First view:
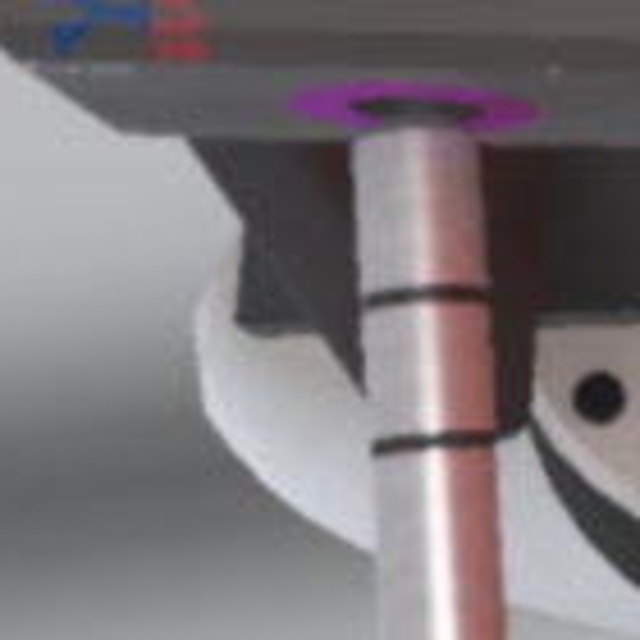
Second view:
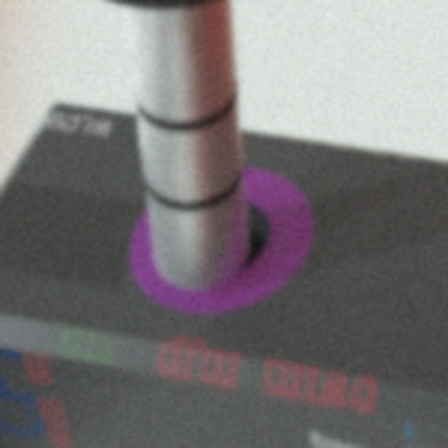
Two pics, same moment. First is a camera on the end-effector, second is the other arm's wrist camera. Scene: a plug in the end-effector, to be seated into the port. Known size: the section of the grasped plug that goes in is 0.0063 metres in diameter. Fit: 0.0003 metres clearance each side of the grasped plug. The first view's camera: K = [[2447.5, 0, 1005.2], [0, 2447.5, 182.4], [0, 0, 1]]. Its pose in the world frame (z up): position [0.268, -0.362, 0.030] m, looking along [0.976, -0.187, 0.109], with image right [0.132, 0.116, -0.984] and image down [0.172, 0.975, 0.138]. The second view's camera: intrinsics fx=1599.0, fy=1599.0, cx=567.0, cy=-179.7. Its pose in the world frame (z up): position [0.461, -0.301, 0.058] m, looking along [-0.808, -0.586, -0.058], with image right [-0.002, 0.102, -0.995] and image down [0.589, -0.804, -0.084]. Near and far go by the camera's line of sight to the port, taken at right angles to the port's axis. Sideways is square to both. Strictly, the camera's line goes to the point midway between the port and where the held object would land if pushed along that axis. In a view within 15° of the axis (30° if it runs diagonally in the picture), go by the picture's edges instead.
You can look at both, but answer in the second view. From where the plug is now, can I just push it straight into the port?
Not yet. Tilt the plug's rear end 5.2° left and 2.9° away from the camera, pivoting on its tip. Move the plug 1.6 mm right and 1.8 mm away from the camera. Then guide it straight in.
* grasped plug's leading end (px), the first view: (415, 125)
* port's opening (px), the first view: (416, 109)
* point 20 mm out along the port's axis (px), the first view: (397, 497)
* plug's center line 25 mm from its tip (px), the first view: (442, 602)
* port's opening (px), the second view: (221, 237)
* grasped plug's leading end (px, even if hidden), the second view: (202, 259)
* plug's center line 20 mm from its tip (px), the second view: (184, 55)
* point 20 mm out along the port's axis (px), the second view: (174, 30)
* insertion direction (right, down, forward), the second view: [0.02, 0.81, 0.59]
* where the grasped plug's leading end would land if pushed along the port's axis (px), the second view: (203, 262)
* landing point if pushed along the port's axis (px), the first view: (415, 118)
